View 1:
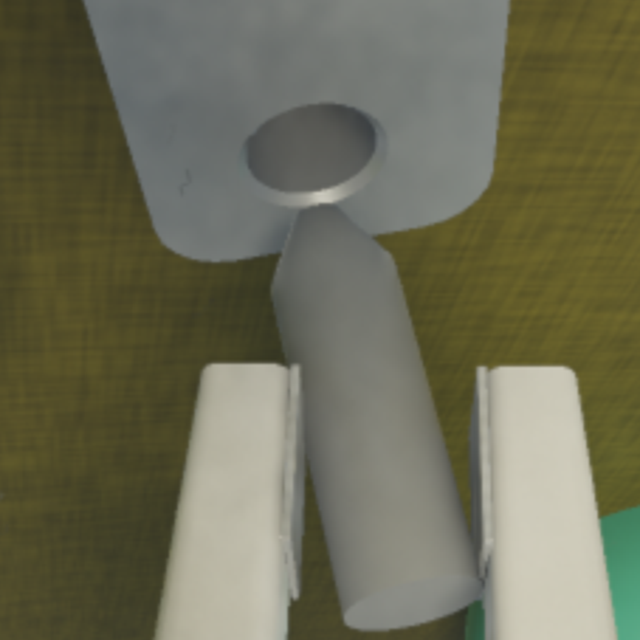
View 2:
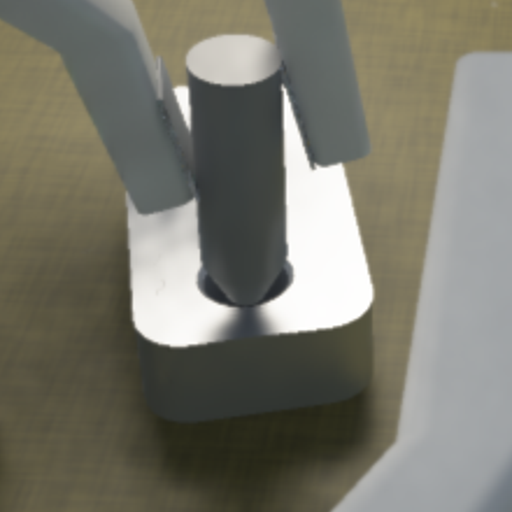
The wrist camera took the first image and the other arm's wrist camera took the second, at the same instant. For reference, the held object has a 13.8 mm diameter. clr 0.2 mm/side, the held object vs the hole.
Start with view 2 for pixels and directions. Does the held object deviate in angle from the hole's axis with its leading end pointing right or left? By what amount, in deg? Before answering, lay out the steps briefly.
Leading end at [246, 294]
30 mm back along its center line: [238, 145]
If it were straight, that would be at [234, 144]
The difference has a component of 4.3 px right
At about 6.72 px/mm, that's 4.3 / 6.72 = 0.6 mm
Its rear end leans asin(0.6 / 30) = 1° that way, so its leading end points left
So: left, 1°
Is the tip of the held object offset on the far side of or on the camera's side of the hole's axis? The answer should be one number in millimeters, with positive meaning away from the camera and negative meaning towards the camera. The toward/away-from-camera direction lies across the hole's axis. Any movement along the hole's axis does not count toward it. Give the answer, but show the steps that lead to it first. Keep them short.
View 2: leading end at [246, 294], hole at [245, 276]
View 1: leading end at [318, 219], hole at [313, 158]
Let g be the gap along the axis, d the offset away from view 2's camera, and s the offset to the right in view 2
s ≈ -0.1 mm
In view 2 it looks -2.9 mm out along the axis: 0.78 g + 0.63 d = -2.9
In view 1 it looks 6.5 mm out along the axis: 0.77 g - 0.64 d + 0.08 s = 6.5
Solving: g = 2.3 mm, d = -7.4 mm
So: -7.4
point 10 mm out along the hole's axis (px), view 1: [330, 233]
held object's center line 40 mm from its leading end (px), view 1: [400, 548]
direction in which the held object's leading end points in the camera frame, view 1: [-0.22, -0.88, 0.42]
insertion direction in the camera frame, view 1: [-0.20, -0.88, 0.44]
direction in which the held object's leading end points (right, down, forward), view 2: [-0.10, 0.81, 0.58]
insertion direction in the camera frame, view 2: [-0.08, 0.82, 0.57]
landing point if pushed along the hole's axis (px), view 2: [247, 305]
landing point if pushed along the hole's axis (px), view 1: [314, 202]
